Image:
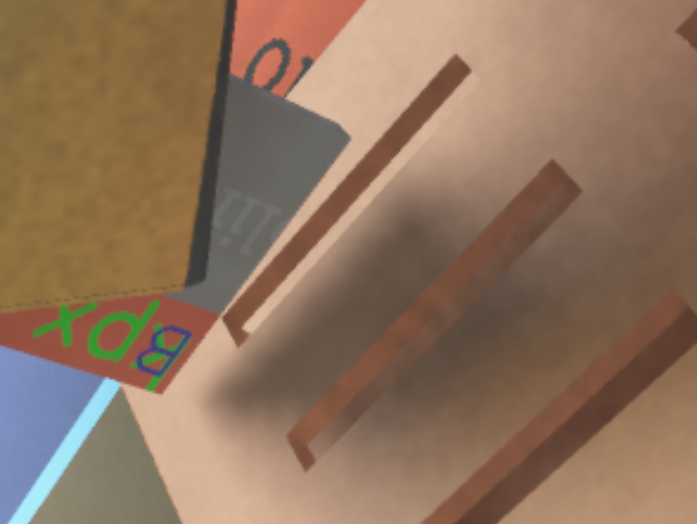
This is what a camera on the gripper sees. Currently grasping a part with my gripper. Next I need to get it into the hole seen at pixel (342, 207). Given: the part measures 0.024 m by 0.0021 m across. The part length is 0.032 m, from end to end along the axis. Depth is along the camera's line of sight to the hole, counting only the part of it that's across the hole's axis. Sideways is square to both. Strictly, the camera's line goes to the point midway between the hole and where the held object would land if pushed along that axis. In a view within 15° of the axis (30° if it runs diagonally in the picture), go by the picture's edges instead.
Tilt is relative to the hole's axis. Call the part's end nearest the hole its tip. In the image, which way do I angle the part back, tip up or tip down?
Tip down
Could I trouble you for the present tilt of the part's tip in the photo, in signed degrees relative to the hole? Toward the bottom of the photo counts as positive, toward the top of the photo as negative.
-4°
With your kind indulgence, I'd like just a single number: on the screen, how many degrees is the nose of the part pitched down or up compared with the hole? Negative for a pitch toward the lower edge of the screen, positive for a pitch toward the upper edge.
+4°
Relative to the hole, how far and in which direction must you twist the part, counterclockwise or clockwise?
Twist it 3° clockwise.
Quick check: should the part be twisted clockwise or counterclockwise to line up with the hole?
clockwise
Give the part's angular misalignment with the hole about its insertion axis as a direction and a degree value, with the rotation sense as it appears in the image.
anticlockwise 3 deg
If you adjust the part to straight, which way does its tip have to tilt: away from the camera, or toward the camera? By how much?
Toward the camera, 2 degrees
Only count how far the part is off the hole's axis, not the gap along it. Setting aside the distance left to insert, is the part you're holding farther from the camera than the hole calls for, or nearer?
Farther
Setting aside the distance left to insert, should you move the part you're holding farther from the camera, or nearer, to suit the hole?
Nearer
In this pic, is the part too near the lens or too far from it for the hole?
Too far
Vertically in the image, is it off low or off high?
Low
